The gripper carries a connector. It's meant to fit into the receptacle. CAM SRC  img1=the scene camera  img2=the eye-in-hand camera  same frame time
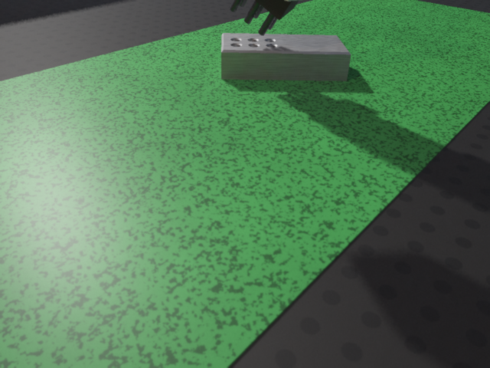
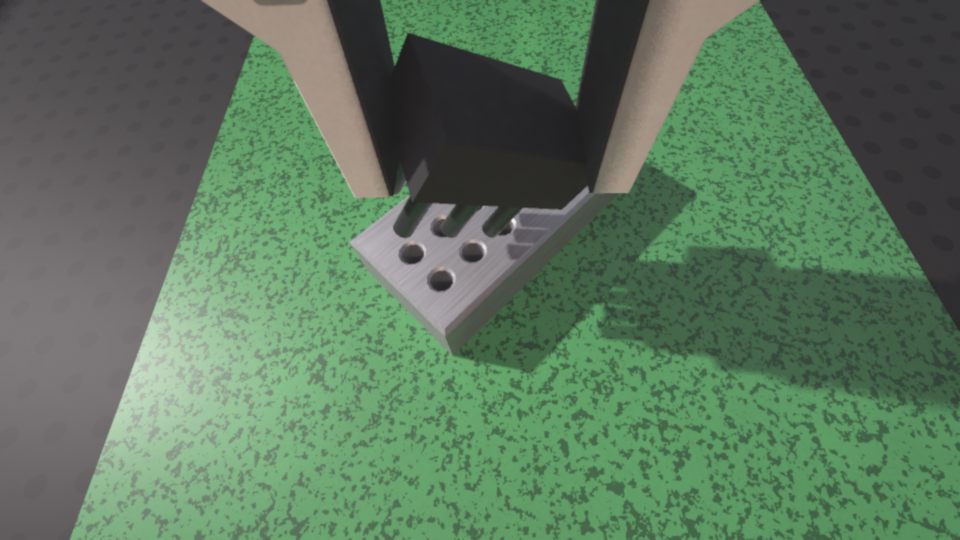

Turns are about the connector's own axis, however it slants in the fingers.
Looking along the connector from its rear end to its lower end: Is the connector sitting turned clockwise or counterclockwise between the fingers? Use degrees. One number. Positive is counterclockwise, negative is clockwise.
20
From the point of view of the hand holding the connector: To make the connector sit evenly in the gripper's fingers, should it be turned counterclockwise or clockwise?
Clockwise
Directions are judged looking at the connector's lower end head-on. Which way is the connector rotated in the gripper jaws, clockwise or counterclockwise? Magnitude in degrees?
Clockwise, 20°
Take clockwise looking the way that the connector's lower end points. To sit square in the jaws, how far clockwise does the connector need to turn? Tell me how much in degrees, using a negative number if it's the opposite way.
20
